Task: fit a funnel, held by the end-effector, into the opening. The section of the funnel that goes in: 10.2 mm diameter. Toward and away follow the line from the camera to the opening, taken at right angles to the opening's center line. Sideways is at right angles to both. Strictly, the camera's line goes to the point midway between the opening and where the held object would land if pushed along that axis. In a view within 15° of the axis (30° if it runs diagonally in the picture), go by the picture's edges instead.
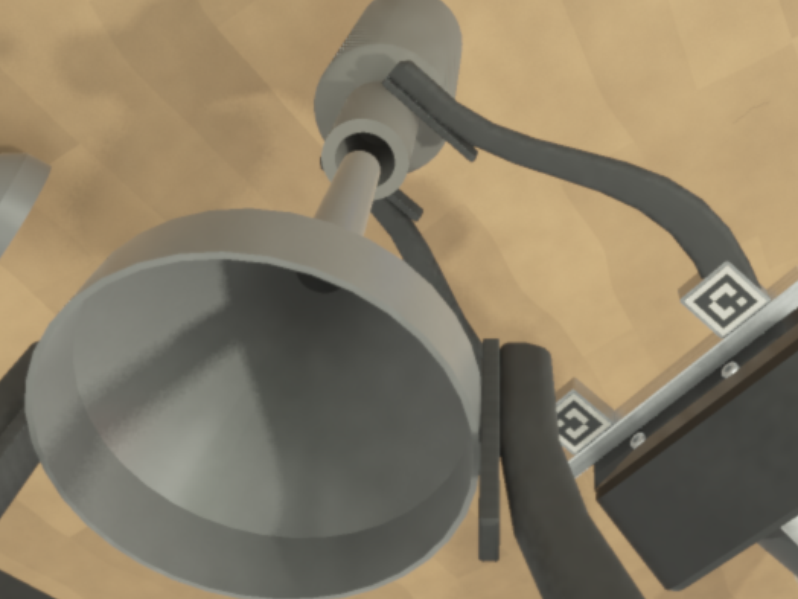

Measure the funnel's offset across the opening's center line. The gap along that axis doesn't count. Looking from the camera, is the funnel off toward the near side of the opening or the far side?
Near side
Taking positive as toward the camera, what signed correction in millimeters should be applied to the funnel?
-11 mm
